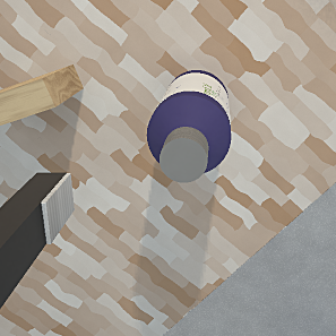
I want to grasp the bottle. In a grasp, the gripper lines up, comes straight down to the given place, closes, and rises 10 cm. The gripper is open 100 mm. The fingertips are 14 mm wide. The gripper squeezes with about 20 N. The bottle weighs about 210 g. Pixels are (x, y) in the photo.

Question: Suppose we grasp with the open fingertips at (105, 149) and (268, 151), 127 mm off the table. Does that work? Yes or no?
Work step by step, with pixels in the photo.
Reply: Way in: clear.
The fingers overlap it by 14 mm from their tips.
Width at the pads: 27 mm
Once gripped, the pads press on it head-on.
Weight: about 210 g
Center of mass: (192, 119), 1 mm horizontally from the middle of where it's gripped
The pads can hold that.
Answer: Yes
